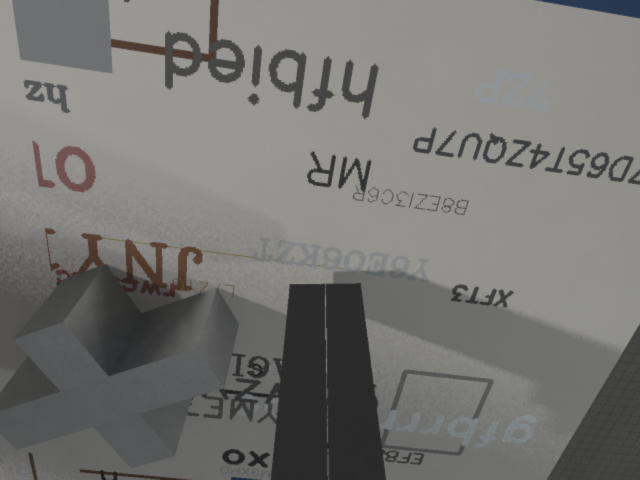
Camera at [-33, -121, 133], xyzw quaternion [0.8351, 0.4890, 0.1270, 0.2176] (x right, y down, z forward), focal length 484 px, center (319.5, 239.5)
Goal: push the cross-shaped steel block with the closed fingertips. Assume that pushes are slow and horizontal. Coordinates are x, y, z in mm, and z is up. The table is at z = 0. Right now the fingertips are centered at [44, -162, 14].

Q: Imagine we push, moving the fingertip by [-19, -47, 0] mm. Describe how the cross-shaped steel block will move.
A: It slides, and turns counterclockwise by about 15° (seen from above).
